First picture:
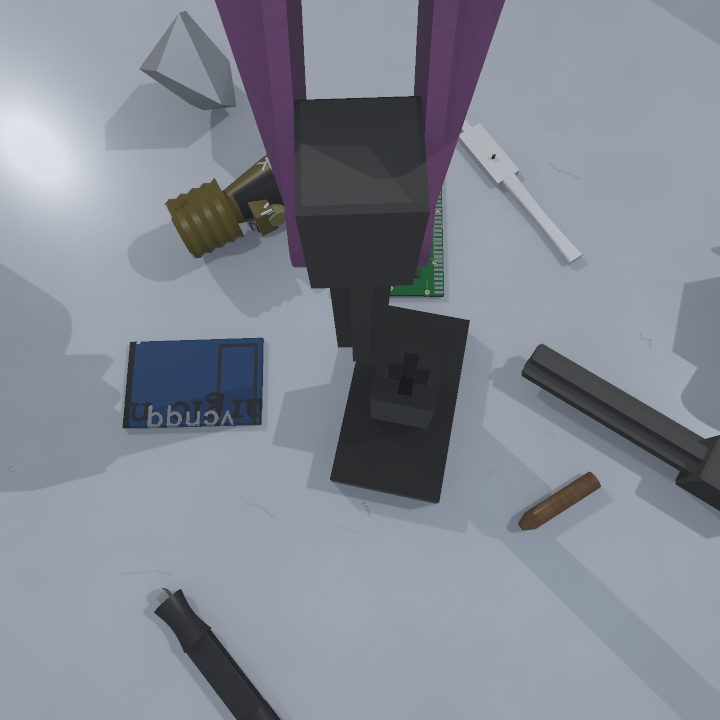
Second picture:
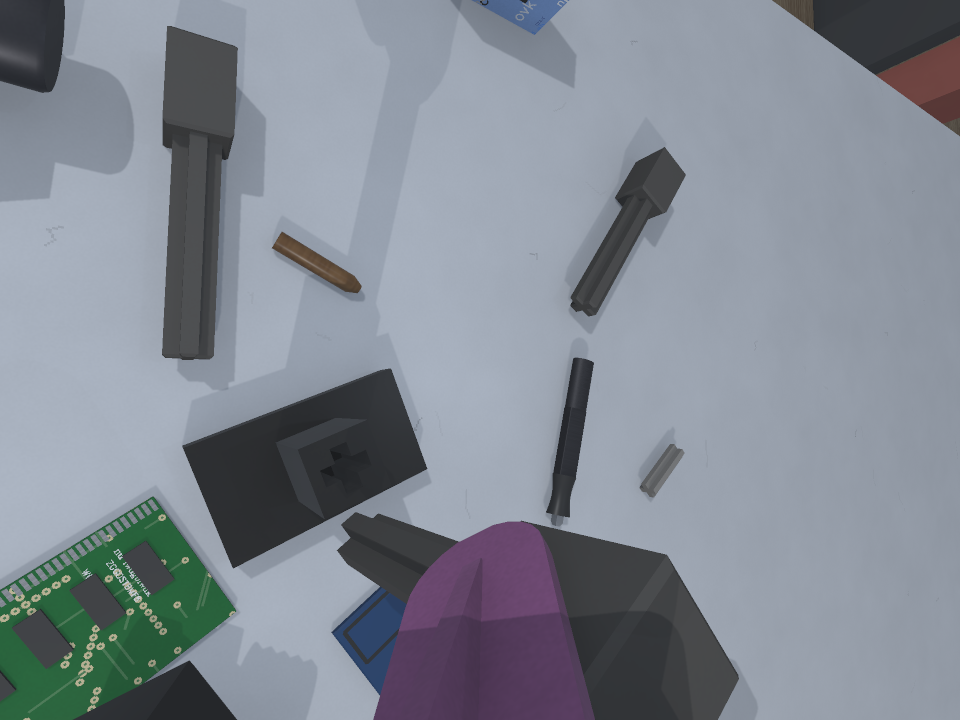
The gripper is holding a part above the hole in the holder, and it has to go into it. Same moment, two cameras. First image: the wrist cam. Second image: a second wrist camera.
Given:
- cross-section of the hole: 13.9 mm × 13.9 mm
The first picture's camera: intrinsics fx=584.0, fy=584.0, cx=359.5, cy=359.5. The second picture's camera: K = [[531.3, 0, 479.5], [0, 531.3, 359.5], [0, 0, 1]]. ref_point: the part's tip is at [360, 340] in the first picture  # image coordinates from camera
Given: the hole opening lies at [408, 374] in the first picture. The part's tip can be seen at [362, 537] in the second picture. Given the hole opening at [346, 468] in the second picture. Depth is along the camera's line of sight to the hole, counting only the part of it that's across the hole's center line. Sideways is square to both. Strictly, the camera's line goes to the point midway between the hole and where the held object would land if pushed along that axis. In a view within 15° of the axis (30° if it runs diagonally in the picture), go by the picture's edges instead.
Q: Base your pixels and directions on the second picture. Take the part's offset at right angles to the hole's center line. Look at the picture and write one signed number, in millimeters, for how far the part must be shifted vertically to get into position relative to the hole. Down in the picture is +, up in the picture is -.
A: -14.2 mm
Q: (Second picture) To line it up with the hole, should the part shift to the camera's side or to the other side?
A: the camera's side
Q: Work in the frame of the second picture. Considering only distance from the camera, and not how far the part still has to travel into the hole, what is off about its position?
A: It is too far from the camera
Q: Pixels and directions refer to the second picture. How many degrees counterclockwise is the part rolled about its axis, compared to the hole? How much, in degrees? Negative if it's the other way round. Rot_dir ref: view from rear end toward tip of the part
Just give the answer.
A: 14
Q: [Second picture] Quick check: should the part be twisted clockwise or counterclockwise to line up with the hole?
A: clockwise
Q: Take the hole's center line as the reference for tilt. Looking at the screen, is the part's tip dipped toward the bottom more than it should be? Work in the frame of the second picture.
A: Yes
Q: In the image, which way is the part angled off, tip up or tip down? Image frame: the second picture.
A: Tip down
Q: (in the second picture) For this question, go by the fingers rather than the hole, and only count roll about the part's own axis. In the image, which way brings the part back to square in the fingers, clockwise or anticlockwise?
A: clockwise
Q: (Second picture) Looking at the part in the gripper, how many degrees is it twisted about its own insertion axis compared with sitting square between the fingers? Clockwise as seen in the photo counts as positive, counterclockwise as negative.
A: -2°
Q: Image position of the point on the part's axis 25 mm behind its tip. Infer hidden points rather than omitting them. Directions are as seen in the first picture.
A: [360, 313]
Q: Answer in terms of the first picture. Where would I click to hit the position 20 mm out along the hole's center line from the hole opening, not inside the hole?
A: [411, 356]
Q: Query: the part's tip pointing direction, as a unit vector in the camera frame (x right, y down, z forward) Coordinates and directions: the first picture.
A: [0.00, 0.25, 0.97]
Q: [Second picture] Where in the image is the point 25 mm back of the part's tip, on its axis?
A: [399, 556]
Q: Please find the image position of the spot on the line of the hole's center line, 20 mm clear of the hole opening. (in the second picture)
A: [370, 476]
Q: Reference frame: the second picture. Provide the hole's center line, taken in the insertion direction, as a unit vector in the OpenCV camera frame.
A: [-0.51, 0.08, 0.86]
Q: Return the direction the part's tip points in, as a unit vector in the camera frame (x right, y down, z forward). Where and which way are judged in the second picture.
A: [-0.52, 0.12, 0.85]
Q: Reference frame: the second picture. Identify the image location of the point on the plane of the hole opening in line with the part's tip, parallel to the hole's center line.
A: [350, 530]
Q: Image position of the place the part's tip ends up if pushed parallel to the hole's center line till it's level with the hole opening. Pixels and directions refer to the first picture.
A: [360, 349]
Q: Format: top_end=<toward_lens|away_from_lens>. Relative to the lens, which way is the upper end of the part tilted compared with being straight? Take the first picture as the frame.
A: top_end=toward_lens
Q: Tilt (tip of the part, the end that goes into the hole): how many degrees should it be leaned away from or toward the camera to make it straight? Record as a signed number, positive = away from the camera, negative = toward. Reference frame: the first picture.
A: -2°
